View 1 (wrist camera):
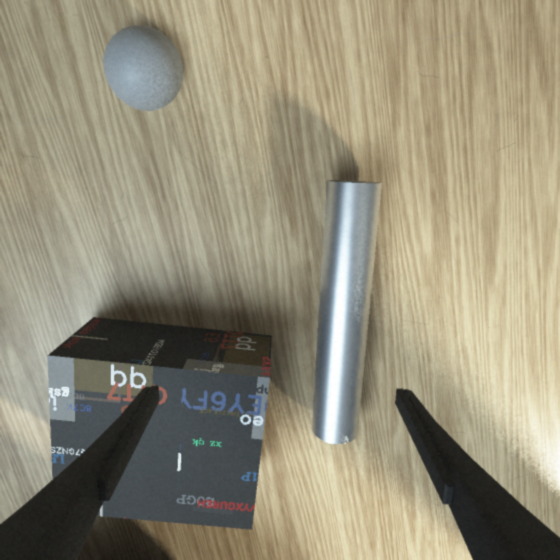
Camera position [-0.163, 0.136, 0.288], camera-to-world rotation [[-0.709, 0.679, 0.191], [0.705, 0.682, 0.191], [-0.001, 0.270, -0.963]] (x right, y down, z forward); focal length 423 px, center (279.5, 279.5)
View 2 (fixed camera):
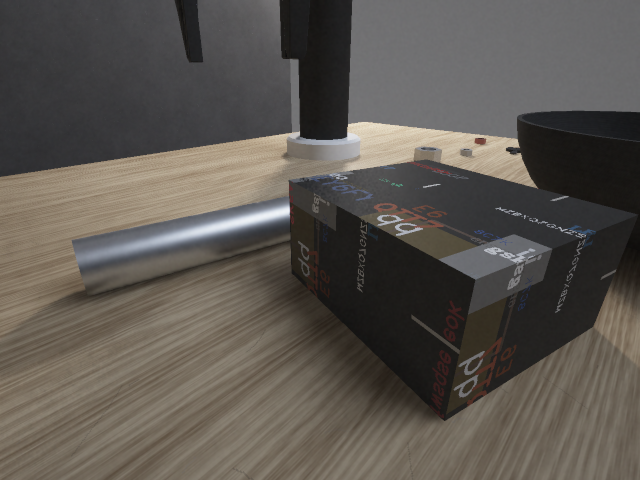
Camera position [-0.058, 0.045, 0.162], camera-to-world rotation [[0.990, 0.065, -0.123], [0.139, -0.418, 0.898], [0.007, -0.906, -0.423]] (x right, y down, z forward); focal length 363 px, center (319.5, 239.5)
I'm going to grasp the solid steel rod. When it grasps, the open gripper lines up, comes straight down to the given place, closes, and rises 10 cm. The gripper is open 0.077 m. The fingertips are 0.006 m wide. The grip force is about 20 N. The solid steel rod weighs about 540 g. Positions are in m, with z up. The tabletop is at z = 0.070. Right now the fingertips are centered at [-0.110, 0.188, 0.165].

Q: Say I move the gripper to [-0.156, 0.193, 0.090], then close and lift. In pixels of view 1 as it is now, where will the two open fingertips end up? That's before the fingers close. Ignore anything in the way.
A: [273, 258] and [434, 259]

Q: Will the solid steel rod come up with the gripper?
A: No.

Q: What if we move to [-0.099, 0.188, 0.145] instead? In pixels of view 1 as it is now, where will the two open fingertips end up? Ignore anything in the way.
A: [154, 385] and [358, 387]

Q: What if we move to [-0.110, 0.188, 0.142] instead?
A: [176, 361] and [379, 363]

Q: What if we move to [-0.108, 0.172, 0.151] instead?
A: [133, 347] and [352, 350]

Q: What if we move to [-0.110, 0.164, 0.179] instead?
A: [81, 366] and [353, 368]
